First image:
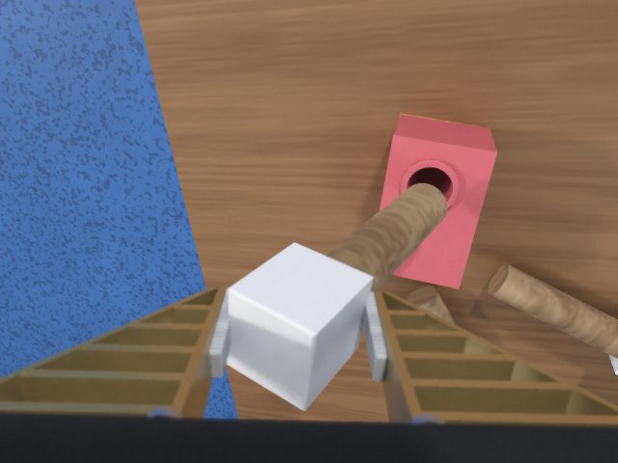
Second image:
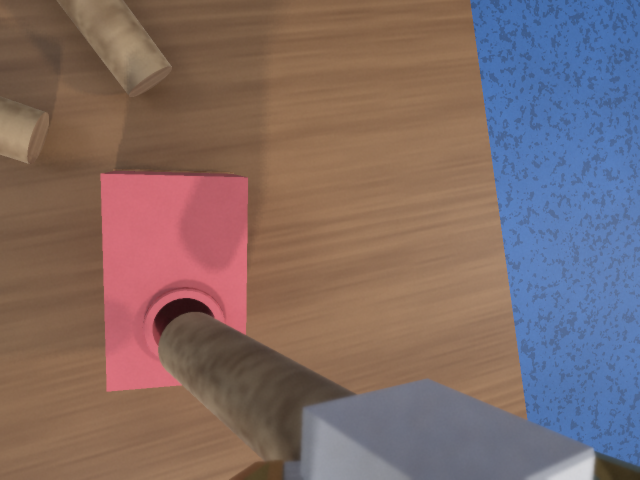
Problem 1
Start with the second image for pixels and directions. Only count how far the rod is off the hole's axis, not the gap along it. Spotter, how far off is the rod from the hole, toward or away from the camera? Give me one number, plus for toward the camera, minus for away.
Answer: +0.6 mm

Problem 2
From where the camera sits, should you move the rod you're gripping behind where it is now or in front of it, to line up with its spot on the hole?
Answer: Behind

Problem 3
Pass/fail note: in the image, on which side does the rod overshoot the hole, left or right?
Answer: Right

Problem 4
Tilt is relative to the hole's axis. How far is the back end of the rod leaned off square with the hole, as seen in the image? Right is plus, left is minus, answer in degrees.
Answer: 18°

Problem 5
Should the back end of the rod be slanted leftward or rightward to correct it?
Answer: It should be slanted leftward.
